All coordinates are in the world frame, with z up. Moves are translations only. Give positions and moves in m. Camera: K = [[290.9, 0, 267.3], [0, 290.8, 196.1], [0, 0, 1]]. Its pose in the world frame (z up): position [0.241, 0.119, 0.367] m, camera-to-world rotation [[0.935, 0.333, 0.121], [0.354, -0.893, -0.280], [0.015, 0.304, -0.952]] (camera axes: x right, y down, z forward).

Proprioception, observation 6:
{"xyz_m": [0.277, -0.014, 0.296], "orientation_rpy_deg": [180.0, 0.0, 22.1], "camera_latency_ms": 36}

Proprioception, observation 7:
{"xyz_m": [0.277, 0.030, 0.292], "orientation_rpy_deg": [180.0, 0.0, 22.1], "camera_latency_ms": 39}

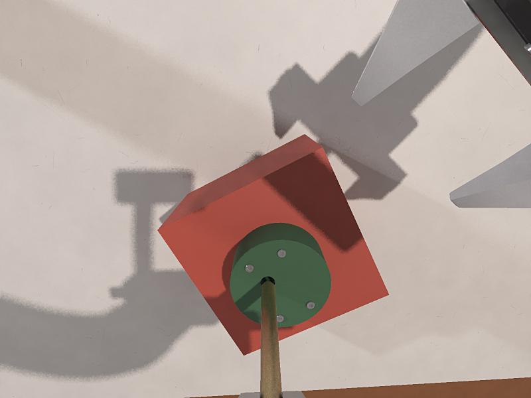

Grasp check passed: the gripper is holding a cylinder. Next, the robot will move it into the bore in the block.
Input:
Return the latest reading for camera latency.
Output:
39 ms
